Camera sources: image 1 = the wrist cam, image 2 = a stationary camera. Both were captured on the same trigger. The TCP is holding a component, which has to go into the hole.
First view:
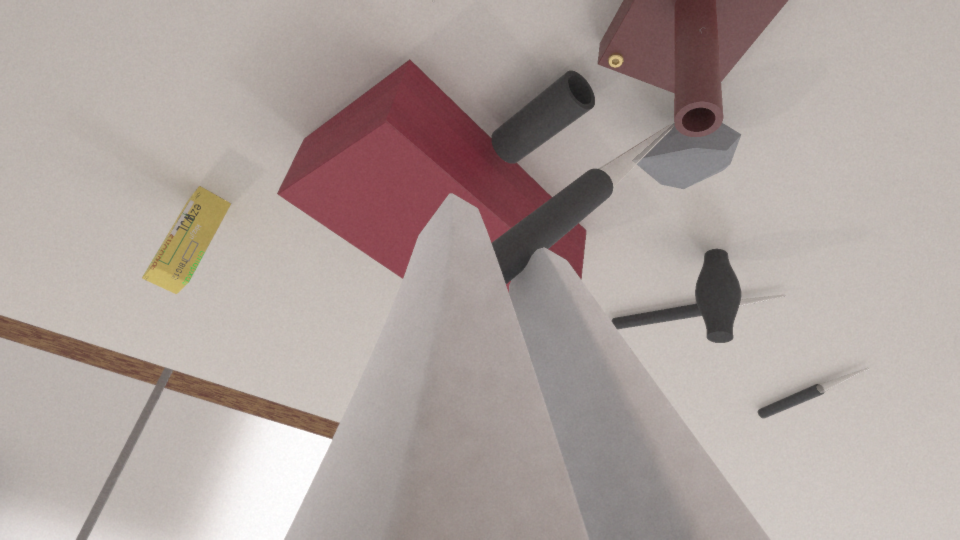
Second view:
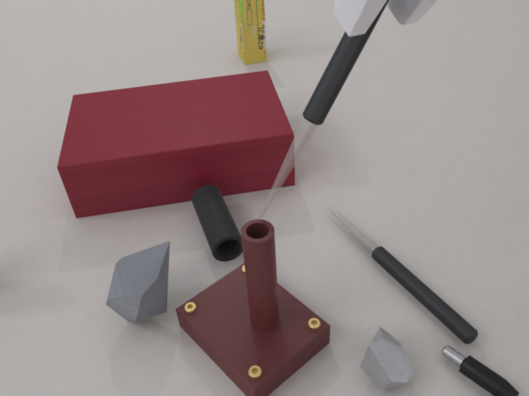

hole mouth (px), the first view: [698, 120]
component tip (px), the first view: [671, 125]
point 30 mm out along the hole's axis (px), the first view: [700, 194]
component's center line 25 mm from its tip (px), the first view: [635, 154]
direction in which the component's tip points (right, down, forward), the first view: [0.61, -0.48, 0.63]
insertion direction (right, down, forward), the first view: [0.18, -0.82, 0.54]
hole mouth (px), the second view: [257, 230]
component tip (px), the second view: [260, 216]
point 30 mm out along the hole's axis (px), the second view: [252, 172]
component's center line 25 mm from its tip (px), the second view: [286, 167]
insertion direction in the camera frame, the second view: [0.05, 0.77, 0.64]
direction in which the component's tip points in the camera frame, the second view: [-0.43, 0.83, 0.36]
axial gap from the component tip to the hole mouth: 0.5 mm
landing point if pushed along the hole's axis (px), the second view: [260, 217]
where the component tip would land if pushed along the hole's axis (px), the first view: [671, 124]

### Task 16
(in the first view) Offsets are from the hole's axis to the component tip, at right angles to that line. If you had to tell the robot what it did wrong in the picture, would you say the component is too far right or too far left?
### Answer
I'd say it's too far left.

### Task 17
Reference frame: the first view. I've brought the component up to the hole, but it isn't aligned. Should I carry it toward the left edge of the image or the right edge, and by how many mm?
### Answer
The right edge, 7.9 mm

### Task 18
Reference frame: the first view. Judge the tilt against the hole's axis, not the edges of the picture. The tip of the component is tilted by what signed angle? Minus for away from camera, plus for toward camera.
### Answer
-25°

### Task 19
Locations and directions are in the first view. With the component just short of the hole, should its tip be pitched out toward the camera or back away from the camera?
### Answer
Out toward the camera

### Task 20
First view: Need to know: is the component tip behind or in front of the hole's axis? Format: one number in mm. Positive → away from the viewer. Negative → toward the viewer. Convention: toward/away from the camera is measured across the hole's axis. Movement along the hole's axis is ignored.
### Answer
+0.9

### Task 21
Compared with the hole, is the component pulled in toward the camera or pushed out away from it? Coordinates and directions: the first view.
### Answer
Pushed out

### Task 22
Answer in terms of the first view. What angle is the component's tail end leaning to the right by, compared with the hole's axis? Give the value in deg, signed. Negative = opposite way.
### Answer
-22

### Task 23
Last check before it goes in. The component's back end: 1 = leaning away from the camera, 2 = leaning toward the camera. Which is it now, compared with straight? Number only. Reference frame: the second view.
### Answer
1

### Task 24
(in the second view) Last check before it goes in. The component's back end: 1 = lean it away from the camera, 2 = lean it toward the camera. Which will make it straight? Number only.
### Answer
2

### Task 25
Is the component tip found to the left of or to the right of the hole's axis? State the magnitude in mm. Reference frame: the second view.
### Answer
1.7 mm right

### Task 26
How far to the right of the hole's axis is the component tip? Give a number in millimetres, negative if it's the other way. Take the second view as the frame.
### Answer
+1.7

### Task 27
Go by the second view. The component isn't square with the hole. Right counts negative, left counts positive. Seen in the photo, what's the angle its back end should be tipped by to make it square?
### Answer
29°
